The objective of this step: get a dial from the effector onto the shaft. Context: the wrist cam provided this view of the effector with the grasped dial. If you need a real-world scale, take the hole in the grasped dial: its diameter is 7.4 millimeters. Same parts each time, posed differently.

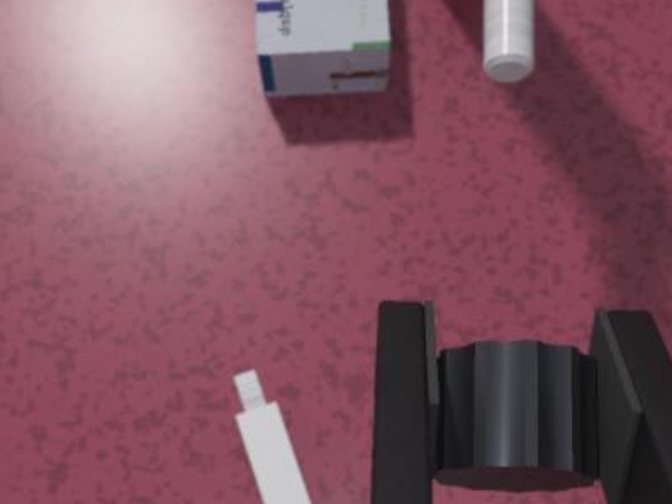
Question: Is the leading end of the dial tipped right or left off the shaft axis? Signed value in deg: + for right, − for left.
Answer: 0
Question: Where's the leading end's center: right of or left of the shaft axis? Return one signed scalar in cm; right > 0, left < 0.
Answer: 0.1
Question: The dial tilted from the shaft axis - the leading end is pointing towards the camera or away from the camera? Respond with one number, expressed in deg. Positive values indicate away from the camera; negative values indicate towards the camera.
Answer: 0
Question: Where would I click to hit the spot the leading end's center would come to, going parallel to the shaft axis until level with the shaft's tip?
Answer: (512, 54)
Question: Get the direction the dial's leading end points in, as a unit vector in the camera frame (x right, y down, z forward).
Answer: [0.05, -0.96, 0.27]
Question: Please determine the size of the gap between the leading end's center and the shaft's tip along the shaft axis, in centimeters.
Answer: 4.5 cm

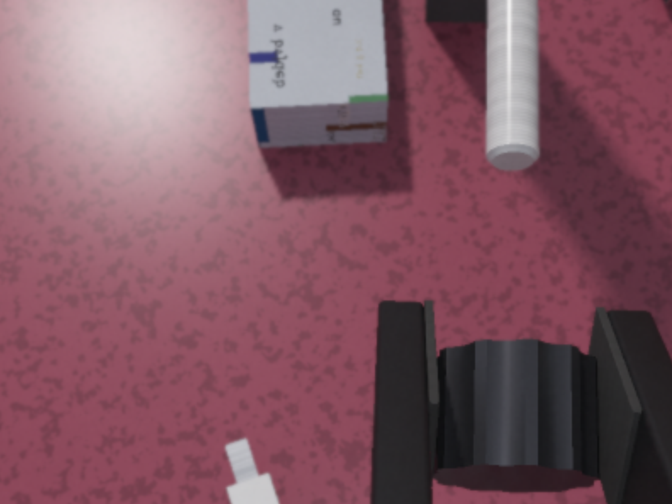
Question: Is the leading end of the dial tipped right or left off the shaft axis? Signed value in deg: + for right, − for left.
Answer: 0
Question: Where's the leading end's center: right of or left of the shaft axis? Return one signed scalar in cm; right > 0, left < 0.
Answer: 0.0
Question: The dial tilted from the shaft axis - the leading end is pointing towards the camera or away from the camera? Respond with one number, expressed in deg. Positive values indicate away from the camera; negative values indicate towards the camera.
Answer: 0
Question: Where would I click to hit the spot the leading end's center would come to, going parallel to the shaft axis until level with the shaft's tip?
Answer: (512, 161)
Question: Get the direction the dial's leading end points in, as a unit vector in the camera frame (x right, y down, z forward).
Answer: [0.06, -0.96, 0.28]
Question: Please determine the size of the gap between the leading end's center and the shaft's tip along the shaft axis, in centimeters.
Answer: 2.8 cm

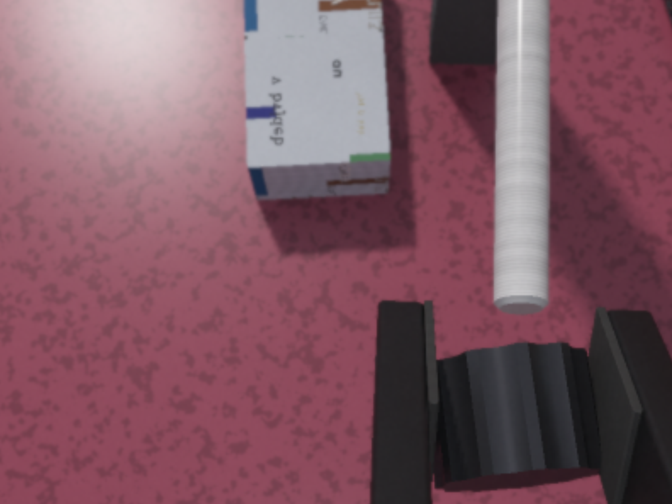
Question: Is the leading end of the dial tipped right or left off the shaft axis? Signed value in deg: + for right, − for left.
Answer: -8
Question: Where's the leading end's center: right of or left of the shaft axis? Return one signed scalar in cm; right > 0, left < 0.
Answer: -0.2
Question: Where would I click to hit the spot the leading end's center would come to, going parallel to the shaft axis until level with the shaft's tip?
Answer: (503, 308)
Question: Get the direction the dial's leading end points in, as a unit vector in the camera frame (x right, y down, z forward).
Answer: [-0.09, -0.97, 0.24]
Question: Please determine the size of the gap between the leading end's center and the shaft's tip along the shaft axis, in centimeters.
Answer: 0.7 cm

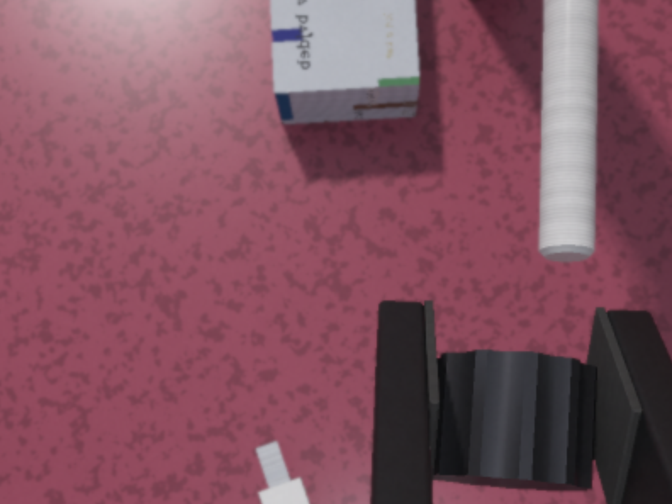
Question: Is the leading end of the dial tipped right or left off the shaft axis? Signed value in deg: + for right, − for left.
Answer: 2
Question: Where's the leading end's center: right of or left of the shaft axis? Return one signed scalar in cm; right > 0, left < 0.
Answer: -0.6
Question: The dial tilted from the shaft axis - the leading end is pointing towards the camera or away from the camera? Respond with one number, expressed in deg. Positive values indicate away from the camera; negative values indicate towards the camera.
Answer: 3
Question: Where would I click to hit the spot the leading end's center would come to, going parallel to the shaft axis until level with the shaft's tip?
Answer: (515, 255)
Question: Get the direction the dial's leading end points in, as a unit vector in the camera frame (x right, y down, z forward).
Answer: [0.09, -0.98, 0.17]
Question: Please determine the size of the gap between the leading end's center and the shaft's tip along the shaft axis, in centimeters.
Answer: 1.4 cm
